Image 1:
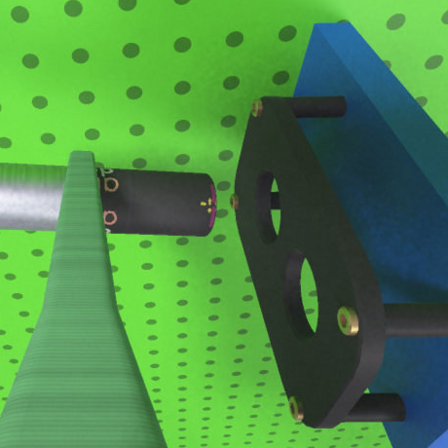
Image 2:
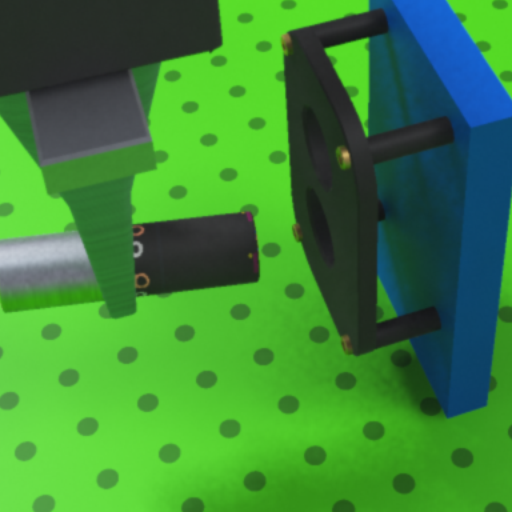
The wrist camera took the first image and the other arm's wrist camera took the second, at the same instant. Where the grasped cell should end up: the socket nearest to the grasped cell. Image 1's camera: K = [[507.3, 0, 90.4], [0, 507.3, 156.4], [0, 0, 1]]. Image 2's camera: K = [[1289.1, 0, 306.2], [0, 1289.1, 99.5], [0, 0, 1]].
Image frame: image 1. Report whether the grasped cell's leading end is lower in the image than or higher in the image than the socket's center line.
Higher
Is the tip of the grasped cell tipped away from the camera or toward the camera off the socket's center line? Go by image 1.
Away
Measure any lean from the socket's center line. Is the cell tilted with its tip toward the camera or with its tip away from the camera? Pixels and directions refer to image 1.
It's tilted 9° with its tip away from the camera.
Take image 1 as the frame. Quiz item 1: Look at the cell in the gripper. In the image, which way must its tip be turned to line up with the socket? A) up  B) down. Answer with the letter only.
A
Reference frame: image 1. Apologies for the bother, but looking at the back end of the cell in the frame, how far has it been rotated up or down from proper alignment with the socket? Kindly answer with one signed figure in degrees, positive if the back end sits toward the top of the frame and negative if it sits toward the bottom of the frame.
+3°
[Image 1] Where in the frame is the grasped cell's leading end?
[205, 204]
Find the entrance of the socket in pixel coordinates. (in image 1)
[266, 206]
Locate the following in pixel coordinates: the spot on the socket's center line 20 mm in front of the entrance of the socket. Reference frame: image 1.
[177, 208]
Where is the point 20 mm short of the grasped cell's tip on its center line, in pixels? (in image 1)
[119, 201]
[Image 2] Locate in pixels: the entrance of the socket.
[319, 227]
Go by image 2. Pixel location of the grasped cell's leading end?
[255, 246]
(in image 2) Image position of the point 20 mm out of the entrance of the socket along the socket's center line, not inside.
[224, 254]
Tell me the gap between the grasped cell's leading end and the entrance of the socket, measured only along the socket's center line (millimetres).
13.6 mm
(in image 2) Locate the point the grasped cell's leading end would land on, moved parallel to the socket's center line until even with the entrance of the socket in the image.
[319, 228]
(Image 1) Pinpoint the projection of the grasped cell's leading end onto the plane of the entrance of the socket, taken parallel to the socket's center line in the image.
[265, 203]
